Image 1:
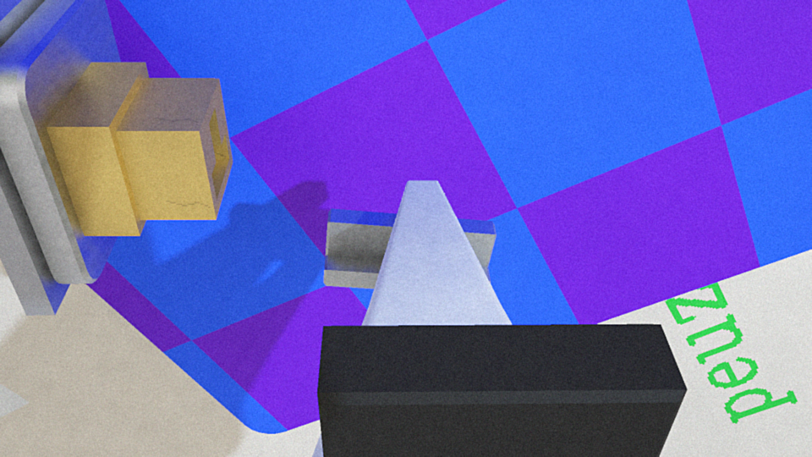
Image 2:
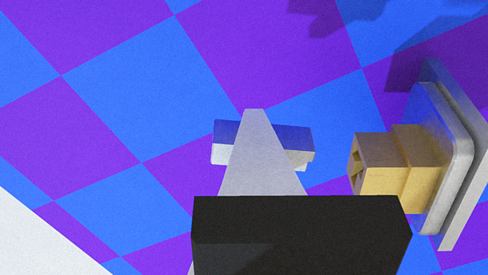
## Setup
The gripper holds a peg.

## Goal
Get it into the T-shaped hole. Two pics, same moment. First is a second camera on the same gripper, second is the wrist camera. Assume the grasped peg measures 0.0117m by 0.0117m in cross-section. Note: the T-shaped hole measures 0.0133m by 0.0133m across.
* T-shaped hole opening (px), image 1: [217, 148]
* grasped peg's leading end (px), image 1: [326, 240]
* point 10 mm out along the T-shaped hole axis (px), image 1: [274, 148]
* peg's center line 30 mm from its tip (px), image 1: [488, 252]
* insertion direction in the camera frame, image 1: [-1.00, 0.00, -0.03]
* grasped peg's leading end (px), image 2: [309, 153]
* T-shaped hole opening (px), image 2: [355, 168]
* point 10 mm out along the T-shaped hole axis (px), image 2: [327, 168]
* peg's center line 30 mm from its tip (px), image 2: [212, 145]
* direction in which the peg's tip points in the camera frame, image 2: [0.99, 0.09, 0.09]
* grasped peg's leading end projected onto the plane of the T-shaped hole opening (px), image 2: [370, 153]
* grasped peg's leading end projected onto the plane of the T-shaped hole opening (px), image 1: [221, 240]

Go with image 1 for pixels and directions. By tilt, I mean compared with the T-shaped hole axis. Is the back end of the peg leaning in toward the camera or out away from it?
away

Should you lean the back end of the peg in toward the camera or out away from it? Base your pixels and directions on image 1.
toward

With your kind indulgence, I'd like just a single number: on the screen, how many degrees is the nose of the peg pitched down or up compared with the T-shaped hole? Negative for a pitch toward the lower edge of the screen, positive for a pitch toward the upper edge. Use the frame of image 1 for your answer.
+5°

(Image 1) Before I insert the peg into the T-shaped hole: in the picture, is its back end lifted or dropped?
Dropped

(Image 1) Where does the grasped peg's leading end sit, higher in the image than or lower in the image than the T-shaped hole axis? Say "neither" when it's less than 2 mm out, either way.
lower

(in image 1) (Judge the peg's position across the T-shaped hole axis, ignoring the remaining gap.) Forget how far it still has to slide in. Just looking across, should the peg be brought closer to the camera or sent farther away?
closer

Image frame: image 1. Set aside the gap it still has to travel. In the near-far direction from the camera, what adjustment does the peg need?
Move it nearer the camera.
